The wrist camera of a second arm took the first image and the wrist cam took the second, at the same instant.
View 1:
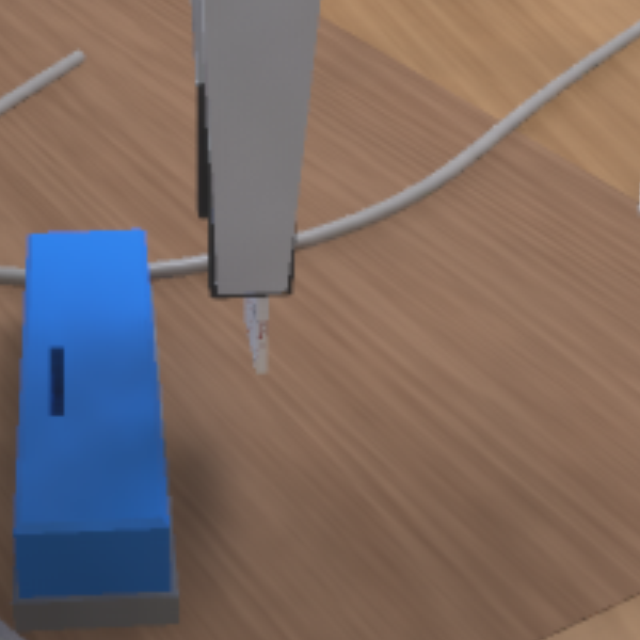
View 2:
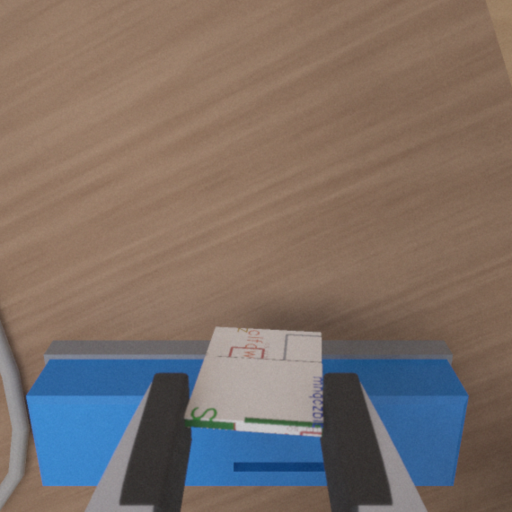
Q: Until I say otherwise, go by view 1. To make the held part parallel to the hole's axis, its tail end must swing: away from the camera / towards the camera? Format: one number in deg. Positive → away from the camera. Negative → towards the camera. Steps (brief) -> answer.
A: Leading end at (255, 346)
10 mm back along its center line: (256, 304)
If it were straight, that would be at (256, 307)
The difference has a component of 2.7 px away from the camera
At about 2.61 px/mm, that's 2.7 / 2.61 = 1.0 mm
Its tail end leans asin(1.0 / 10) = 6° that way, so its leading end points towards the camera
Final answer: -6
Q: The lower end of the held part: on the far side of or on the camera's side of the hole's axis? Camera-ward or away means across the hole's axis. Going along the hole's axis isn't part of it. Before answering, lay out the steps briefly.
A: View 1: leading end at (255, 346), hole at (56, 380)
View 2: leading end at (268, 333), hole at (281, 467)
Let g be the gap along the axis, d the offset away from view 1's camera, and s the offset to the right in view 1
s ≈ 42.5 mm
In view 1 it looks 4.2 mm out along the axis: 0.81 g + 0.58 d - 0.05 s = 4.2
In view 2 it looks -1.2 mm across the axis (right is positive): -1.0 d + 0.1 s = -1.2
Solving: g = 3.9 mm, d = 5.4 mm
Final answer: far side
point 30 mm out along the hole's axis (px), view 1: (47, 259)
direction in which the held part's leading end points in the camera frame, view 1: [0.02, 0.86, 0.52]
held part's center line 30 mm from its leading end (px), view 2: (253, 419)
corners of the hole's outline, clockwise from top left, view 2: (233, 462), (328, 462), (328, 471), (233, 471)
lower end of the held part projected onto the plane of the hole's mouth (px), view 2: (267, 324)
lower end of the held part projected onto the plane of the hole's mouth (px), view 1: (255, 361)
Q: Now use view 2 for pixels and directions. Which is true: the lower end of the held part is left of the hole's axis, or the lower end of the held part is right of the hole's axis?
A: left
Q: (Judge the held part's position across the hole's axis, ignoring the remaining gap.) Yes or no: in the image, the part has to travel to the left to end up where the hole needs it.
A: No
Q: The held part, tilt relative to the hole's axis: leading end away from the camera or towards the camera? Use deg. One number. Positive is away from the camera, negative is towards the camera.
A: 1
